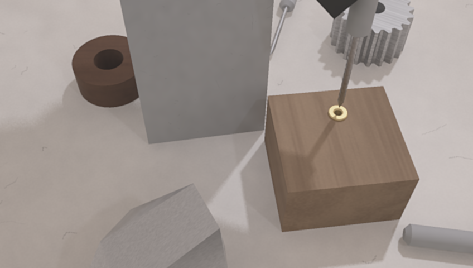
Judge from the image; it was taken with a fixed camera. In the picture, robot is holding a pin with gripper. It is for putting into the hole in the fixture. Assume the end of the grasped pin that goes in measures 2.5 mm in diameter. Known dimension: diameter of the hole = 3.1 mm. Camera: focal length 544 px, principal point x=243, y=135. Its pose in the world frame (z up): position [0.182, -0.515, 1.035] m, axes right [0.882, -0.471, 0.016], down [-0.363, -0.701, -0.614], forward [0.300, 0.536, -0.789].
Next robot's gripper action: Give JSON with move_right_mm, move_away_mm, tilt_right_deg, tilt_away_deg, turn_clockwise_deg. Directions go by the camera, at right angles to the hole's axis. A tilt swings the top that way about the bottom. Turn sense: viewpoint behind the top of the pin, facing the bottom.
{"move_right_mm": 0.0, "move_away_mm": 0.0, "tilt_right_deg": 0, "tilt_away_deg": 0, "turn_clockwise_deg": 0}
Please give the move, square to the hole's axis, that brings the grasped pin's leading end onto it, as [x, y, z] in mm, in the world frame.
[0.0, 0.0, 0.0]
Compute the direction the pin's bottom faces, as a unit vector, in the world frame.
[0.00, 0.00, -1.00]
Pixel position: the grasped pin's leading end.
x=339, y=107
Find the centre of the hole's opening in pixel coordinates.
x=338, y=112
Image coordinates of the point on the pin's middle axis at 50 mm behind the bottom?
x=363, y=4
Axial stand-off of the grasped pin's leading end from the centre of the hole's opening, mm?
3 mm
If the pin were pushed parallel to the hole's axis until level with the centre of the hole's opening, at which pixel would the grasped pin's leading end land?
x=338, y=112
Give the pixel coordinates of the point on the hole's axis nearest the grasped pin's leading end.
x=339, y=107
